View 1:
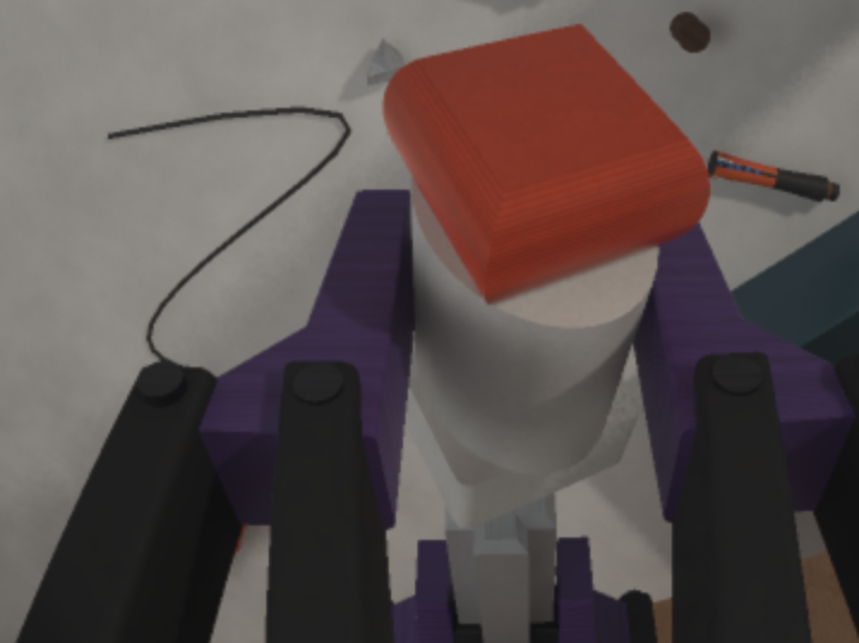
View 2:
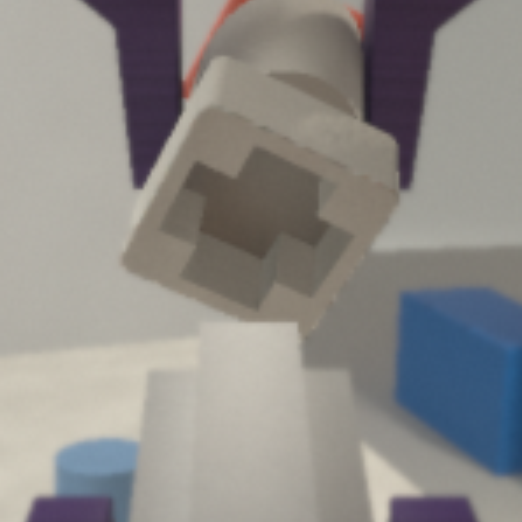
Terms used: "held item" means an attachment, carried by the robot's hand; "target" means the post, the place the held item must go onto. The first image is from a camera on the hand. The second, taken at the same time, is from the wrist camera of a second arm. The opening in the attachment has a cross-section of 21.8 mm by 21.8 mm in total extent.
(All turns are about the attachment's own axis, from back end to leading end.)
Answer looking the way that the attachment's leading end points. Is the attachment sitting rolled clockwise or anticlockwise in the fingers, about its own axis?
anticlockwise
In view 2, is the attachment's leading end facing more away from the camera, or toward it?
toward
